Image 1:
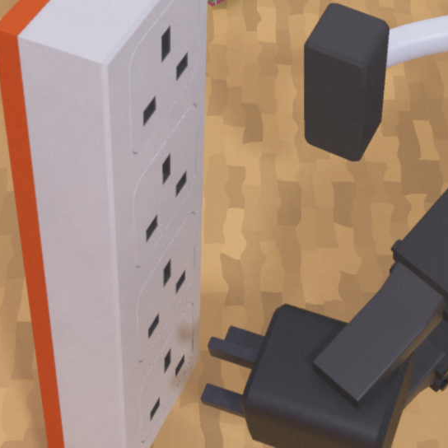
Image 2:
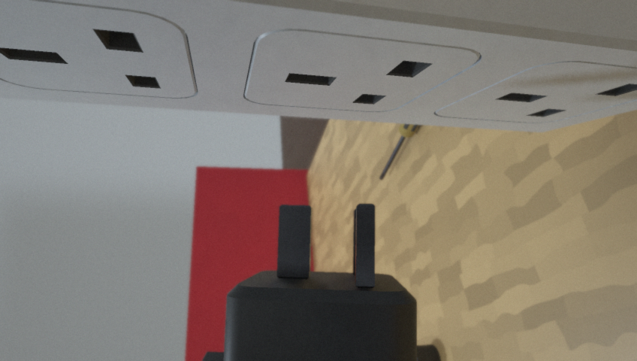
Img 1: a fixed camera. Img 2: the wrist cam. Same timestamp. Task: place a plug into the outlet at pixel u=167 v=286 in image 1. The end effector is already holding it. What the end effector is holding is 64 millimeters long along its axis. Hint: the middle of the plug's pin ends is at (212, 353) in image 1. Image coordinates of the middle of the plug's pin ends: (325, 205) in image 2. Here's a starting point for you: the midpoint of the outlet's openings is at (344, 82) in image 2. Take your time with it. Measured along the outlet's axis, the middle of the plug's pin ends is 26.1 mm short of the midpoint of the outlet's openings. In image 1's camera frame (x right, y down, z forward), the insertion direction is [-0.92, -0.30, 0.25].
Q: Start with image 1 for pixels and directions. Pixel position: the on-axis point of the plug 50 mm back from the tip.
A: (354, 400)
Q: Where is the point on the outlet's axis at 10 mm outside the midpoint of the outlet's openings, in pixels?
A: (193, 296)
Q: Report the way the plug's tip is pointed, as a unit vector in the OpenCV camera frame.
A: [-0.93, -0.27, 0.25]
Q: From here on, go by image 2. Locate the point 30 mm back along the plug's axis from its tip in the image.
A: (322, 328)
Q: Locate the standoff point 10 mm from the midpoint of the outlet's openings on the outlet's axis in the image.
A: (344, 128)
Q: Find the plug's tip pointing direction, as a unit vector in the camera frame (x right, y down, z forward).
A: [0.02, -0.99, 0.11]
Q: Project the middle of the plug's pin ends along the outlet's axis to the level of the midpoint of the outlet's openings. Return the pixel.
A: (326, 104)
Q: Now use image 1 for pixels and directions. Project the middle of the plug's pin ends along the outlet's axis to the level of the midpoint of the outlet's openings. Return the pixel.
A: (143, 327)
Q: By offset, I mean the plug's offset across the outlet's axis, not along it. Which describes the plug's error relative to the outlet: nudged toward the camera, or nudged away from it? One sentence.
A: It's nudged toward the camera.
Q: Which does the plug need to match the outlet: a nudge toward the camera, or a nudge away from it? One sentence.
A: It needs a nudge away from the camera.
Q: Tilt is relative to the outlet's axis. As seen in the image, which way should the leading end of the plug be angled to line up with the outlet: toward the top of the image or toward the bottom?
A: top
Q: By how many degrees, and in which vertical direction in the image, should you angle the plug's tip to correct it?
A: 2° up
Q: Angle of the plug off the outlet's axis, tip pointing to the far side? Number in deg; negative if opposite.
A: 0
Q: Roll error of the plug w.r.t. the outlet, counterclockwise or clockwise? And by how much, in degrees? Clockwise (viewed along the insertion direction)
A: Counterclockwise, 17 degrees
